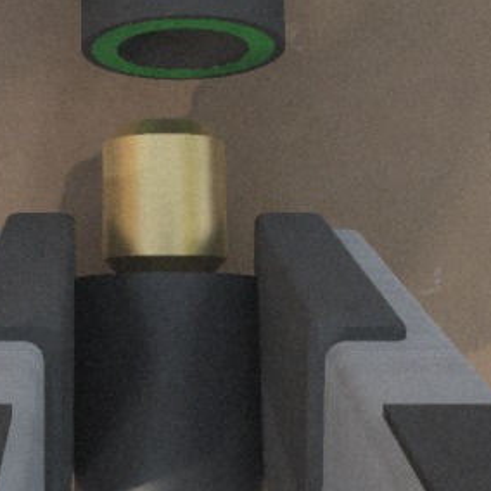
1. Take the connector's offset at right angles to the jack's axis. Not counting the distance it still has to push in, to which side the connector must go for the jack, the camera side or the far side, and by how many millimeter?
To the camera side, 8 mm.
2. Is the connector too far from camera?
Yes
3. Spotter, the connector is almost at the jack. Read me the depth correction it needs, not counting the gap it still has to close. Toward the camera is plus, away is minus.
+8 mm
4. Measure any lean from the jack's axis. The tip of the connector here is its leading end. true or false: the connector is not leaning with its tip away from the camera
true
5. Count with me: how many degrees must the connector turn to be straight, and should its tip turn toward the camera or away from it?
4.8 degrees, away from the camera.
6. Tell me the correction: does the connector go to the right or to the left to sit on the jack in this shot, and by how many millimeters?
To the right, 2 millimeters
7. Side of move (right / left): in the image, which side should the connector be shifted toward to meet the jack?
Right
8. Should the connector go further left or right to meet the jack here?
right
